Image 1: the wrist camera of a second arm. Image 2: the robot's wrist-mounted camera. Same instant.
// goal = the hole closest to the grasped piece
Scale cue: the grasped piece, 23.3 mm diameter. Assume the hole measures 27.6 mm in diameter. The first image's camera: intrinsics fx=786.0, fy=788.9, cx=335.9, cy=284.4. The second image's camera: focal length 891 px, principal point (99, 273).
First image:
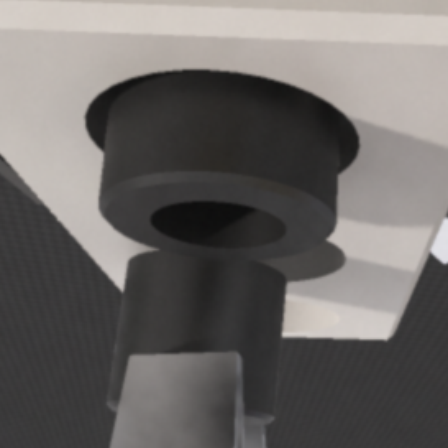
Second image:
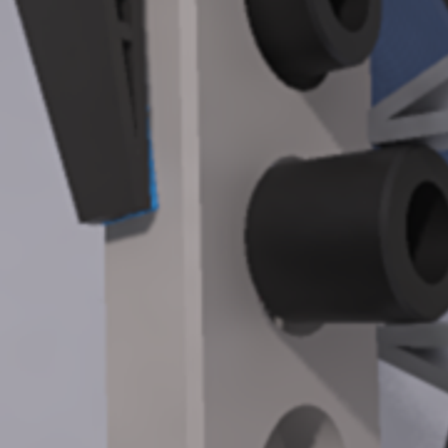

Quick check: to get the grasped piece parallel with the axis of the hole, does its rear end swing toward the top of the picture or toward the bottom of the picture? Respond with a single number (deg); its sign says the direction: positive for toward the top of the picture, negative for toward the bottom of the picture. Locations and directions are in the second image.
0

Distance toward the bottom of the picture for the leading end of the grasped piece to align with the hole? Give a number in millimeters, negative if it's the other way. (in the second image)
+0.6

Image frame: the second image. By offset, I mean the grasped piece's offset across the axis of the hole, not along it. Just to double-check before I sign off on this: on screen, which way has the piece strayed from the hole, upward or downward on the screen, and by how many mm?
Upward, 0.6 mm

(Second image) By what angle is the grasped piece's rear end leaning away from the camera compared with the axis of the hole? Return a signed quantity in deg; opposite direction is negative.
-3

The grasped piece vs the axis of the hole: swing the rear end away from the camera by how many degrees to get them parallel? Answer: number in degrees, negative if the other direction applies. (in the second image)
+3

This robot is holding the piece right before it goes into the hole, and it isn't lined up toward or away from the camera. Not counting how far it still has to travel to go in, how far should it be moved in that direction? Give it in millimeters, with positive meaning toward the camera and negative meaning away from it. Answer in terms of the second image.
-6.4 mm
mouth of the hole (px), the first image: (253, 256)
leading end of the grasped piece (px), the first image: (208, 274)
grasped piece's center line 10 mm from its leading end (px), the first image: (200, 341)
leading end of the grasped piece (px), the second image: (293, 242)
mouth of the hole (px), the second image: (299, 246)
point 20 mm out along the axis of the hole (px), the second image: (427, 236)
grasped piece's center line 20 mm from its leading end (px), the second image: (425, 232)
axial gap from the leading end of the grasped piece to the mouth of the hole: 3.0 mm
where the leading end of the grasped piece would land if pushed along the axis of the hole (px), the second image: (275, 243)
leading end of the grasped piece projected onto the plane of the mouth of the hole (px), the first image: (209, 255)

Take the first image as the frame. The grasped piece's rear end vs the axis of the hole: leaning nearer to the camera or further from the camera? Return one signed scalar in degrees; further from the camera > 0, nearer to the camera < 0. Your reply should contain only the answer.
+1

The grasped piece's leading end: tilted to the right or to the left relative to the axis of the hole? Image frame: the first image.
right

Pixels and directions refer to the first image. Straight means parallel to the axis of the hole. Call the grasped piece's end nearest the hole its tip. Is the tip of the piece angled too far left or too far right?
Too far right
